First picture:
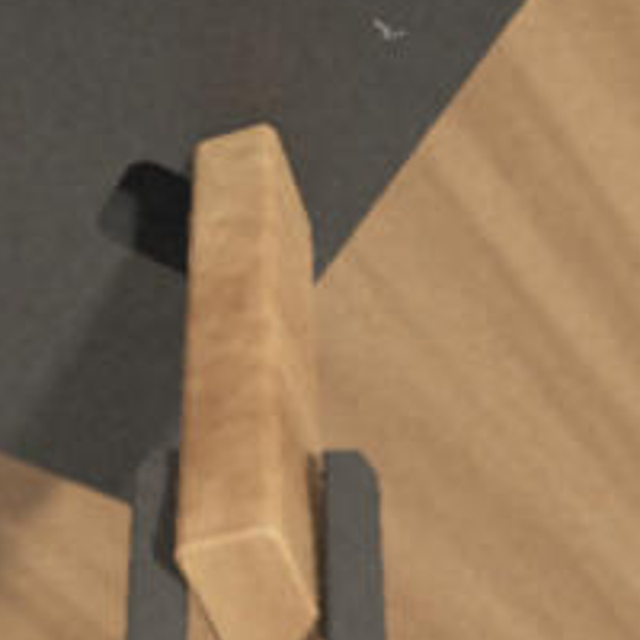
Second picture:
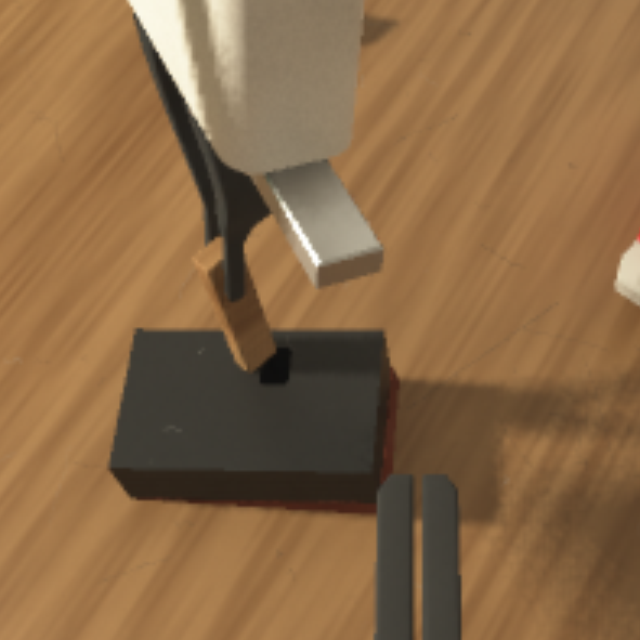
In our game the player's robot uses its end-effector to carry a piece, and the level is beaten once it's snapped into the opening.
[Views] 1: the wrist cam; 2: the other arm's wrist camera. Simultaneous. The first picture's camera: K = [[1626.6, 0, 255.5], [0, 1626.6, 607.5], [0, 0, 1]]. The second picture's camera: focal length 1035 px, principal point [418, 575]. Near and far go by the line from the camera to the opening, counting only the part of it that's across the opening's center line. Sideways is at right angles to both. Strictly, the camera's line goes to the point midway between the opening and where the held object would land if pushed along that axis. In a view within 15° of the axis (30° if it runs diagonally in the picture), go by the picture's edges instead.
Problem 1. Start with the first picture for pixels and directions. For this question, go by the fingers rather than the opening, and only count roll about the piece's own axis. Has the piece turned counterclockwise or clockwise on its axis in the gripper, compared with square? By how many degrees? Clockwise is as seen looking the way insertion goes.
Counterclockwise, 18.5°
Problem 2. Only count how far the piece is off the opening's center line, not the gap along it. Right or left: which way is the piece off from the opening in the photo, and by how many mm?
Right, 5.2 mm
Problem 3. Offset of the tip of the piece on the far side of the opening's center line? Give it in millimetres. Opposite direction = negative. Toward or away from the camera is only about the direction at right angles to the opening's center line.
-3.4
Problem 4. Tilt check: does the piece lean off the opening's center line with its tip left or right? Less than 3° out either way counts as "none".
none
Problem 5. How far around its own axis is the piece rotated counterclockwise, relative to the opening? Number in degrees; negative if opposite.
-41.1
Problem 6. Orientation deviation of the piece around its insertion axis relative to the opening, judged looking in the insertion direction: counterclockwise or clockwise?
clockwise
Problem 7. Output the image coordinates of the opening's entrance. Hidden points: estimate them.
[182, 226]
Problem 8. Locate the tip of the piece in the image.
[253, 190]
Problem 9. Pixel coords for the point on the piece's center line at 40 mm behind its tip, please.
[252, 585]
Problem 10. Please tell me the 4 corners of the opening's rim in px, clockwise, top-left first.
[136, 152], [275, 222], [225, 294], [89, 230]
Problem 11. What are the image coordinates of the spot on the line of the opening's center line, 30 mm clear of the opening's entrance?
[167, 502]
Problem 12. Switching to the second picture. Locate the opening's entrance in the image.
[275, 366]
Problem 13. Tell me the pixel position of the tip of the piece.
[256, 355]
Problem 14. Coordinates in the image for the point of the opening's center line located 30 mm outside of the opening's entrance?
[249, 293]
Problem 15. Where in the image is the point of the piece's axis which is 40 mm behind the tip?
[217, 254]
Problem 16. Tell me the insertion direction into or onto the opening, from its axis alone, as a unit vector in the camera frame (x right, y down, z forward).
[0.08, 0.38, 0.92]
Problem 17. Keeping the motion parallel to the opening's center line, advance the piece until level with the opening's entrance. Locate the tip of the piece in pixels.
[256, 356]
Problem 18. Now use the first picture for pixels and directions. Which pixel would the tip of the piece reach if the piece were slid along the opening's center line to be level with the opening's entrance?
[253, 189]
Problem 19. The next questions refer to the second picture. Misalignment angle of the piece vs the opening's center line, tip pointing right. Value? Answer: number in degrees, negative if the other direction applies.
0.0
